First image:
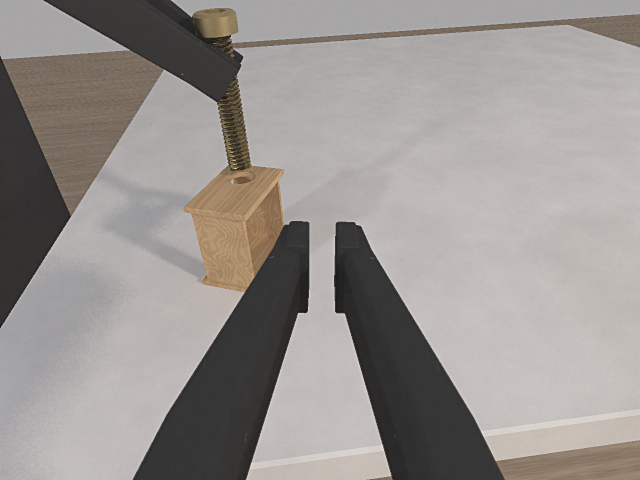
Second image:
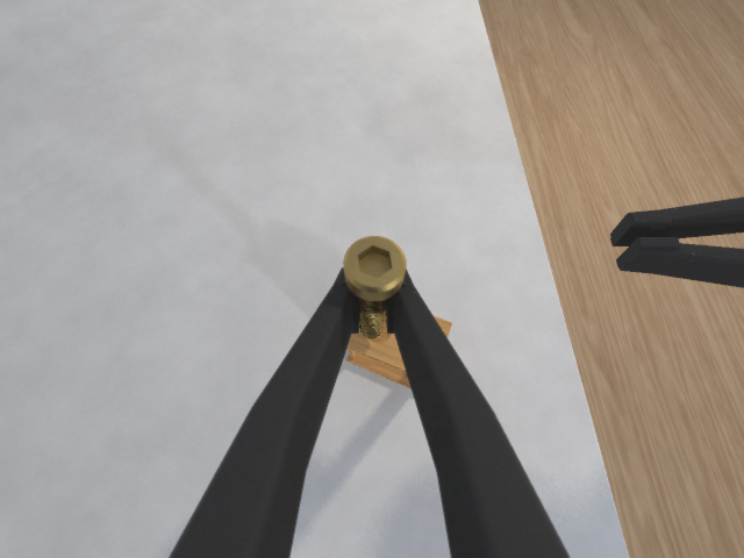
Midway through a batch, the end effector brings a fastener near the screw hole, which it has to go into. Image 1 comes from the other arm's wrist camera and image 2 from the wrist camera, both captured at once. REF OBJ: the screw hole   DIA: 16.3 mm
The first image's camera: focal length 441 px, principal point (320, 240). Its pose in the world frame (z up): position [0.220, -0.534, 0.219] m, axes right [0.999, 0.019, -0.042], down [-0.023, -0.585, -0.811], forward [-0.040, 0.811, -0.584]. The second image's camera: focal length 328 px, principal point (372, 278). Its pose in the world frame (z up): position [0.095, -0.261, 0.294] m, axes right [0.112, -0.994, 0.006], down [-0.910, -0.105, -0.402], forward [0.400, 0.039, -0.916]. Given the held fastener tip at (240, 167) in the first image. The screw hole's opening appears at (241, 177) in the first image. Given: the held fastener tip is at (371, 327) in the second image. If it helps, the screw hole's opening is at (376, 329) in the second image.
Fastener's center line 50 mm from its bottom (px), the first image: (228, 96)
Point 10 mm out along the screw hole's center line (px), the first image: (239, 164)
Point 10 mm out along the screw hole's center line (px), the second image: (377, 325)
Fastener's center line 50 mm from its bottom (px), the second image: (372, 302)
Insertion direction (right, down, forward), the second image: [-0.01, 0.40, 0.92]
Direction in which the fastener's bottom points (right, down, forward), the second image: [-0.01, 0.40, 0.92]
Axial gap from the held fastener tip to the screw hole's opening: 5 mm
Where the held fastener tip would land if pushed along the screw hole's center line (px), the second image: (371, 329)
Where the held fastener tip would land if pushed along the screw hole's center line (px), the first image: (241, 174)
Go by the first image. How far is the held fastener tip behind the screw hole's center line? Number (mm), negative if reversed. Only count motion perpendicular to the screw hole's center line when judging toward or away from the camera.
4
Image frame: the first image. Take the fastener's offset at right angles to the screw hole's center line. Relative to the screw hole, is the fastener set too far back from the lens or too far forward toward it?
Too far back from the lens, 4 mm.
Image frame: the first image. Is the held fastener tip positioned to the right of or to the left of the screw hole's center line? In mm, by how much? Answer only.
0 mm
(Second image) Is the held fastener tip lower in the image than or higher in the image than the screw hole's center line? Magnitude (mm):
0 mm
